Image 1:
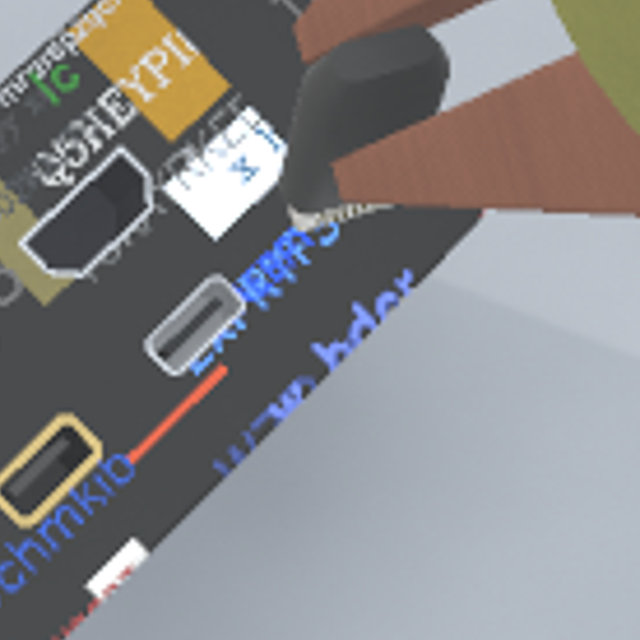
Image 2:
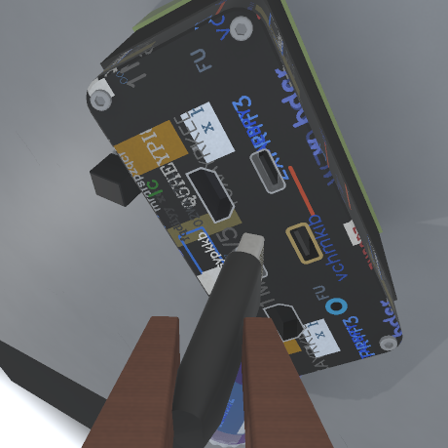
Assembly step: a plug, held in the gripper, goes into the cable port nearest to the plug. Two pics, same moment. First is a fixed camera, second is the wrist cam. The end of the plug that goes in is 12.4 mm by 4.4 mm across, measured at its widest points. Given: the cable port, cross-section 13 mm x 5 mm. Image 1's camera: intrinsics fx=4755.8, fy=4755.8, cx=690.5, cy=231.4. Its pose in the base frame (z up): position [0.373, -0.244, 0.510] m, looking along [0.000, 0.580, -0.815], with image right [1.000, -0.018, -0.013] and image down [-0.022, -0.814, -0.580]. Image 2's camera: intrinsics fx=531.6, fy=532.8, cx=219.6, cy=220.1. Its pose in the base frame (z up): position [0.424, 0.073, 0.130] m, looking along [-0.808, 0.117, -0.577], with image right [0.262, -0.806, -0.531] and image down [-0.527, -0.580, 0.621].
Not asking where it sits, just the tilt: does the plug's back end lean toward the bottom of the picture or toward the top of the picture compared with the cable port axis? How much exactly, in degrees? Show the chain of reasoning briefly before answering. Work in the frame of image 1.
Tip at x=341, y=202
30 mm back along its center line: x=372, y=92
If it were straight, that would be at x=427, y=130
The difference has a component of 34.5 px toward the top of the picture
At about 8.74 px/mm, that's 34.5 / 8.74 = 3.9 mm
Its back end leans asin(3.9 / 30) = 7° that way, so its tip points toward the bottom of the picture
Answer: Up, 7°
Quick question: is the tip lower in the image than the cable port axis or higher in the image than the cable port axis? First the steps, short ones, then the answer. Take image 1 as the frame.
Tip at x=341, y=202, cable port at x=195, y=324
Gap along the axis ≈ 47.9 mm
Pushed straight in, it lands at x=220, y=302
Its miss has a component of 24.7 px toward the top of the picture
Scale that way ≈ 7.82 px/mm
Offset = 24.7 / 7.82 = 3.2 mm
Answer: Higher
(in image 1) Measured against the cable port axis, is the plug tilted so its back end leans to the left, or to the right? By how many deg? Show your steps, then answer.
Tip at x=341, y=202
30 mm back along its center line: x=372, y=92
If it were straight, that would be at x=427, y=130
The difference has a component of 53.4 px to the left
At about 8.74 px/mm, that's 53.4 / 8.74 = 6.1 mm
Its back end leans asin(6.1 / 30) = 12° that way, so its tip points to the right
Answer: Left, 12°
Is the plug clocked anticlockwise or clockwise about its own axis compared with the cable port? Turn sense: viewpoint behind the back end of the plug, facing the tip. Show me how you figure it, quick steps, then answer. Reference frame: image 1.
Across its tip, its midline runs from x=291, y=217 to x=391, y=187
Matched to the cable port, that would run from x=305, y=237 to x=377, y=166
So it's rolled about 28° clockwise
Answer: Clockwise
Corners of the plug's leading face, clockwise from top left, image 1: x=284, y=200, x=385, y=170, x=398, y=203, x=297, y=233
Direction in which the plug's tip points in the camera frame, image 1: [-0.18, 0.39, 0.90]
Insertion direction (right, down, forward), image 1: [-0.38, 0.25, 0.89]
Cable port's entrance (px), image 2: x=268, y=171
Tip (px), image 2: x=253, y=256
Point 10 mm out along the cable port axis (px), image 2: x=267, y=187
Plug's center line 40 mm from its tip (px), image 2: x=187, y=431
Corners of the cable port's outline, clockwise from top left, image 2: x=250, y=156, x=266, y=149, x=285, y=186, x=269, y=193
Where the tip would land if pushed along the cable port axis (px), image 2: x=262, y=158
